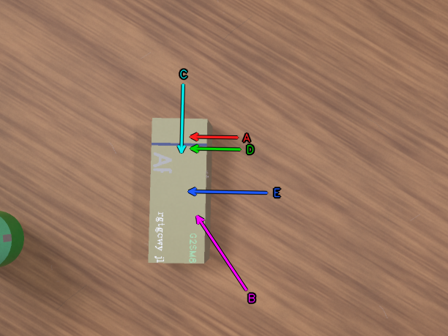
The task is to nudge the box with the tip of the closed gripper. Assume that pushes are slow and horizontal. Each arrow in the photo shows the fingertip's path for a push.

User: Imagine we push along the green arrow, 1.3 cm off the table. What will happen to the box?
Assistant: It slides, and turns counterclockwise by about 25° (seen from above).
